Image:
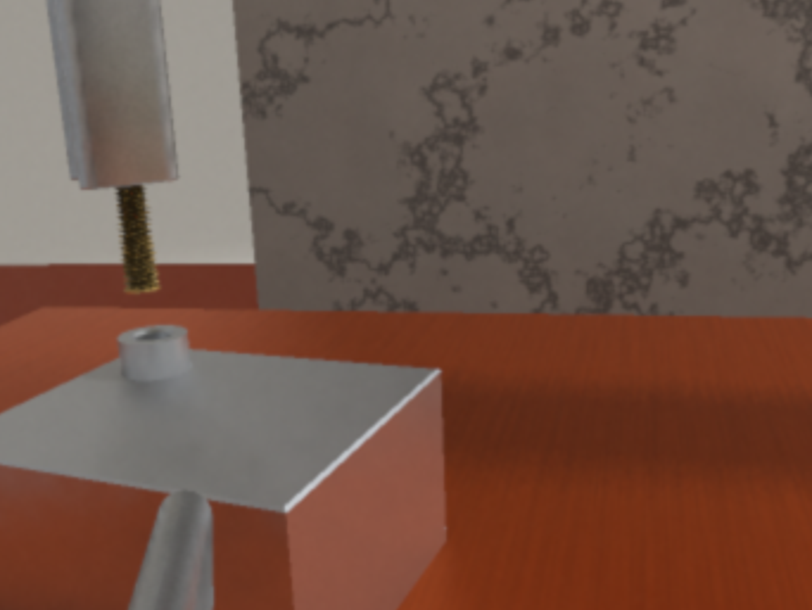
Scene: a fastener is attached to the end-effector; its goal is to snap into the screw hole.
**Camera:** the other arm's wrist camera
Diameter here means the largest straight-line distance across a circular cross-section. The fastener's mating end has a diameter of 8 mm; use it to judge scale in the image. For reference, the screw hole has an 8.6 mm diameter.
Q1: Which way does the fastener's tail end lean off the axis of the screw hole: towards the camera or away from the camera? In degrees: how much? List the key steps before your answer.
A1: If it were straight, the fastener would be seen about 78° from end-on
It's seen about 84° from end-on
Its tail end leans 84 - 78 = 6° away from the camera, so its bottom points towards the camera
So: Away, 6 deg
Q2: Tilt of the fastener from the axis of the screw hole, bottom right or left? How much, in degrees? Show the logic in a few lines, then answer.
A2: Bottom at (142, 290)
20 mm back along its center line: (131, 199)
If it were straight, that would be at (131, 199)
The difference has a component of 0.7 px left
At about 4.67 px/mm, that's 0.7 / 4.67 = 0.1 mm
Its tail end leans asin(0.1 / 20) = 0° that way
So: 0 deg
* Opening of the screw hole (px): (152, 334)
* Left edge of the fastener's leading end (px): (125, 292)
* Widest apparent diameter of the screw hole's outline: 39 px
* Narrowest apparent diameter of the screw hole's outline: 10 px
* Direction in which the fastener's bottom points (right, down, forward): [0.10, 0.98, 0.18]
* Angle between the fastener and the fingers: 5 deg
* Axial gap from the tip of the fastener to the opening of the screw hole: 10.3 mm
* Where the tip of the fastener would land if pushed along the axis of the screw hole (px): (148, 335)
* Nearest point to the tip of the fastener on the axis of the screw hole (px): (147, 289)
